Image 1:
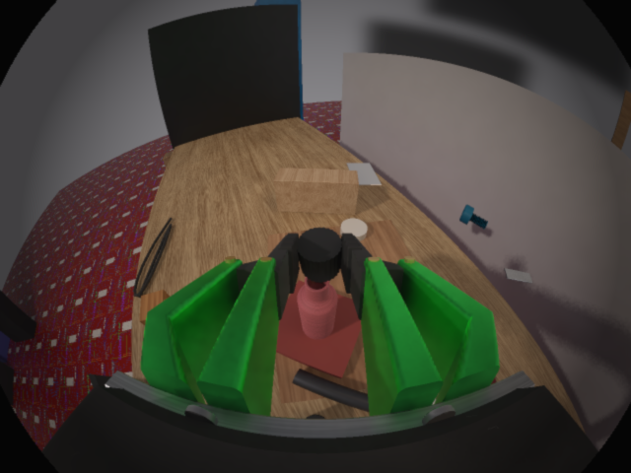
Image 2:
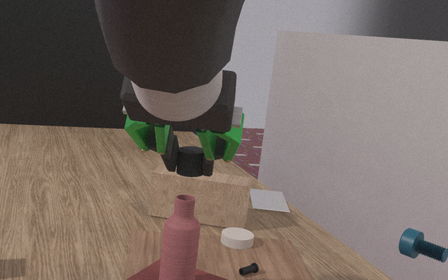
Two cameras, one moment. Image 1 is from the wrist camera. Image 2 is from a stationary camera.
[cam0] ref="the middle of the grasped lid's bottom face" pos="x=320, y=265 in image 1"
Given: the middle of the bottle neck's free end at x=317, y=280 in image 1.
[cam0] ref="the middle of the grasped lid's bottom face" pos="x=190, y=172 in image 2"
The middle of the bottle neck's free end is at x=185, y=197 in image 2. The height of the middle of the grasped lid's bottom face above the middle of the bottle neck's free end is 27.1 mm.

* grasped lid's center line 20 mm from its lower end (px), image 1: x=319, y=246
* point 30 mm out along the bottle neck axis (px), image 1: x=316, y=256
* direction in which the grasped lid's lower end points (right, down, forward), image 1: [0.05, 0.67, 0.74]
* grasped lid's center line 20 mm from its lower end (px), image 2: x=191, y=152
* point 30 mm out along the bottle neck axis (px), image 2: x=188, y=168
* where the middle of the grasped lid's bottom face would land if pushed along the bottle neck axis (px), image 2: x=187, y=199
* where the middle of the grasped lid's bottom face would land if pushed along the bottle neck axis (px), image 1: x=320, y=286

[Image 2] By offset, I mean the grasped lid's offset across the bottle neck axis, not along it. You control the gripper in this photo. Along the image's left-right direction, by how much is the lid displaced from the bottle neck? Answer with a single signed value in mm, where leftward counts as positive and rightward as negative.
-2.4 mm

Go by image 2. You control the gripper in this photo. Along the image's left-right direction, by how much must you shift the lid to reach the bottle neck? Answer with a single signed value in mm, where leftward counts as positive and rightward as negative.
+2.4 mm

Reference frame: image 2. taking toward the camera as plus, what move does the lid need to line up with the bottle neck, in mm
-5.3 mm

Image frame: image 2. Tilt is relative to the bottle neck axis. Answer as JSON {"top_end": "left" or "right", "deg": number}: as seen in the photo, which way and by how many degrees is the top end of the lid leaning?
{"top_end": "left", "deg": 3.0}

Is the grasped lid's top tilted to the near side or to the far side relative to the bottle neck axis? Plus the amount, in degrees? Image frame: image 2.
near side, 2.2°

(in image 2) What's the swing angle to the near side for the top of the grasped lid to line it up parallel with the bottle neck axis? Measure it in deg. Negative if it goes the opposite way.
-2.2
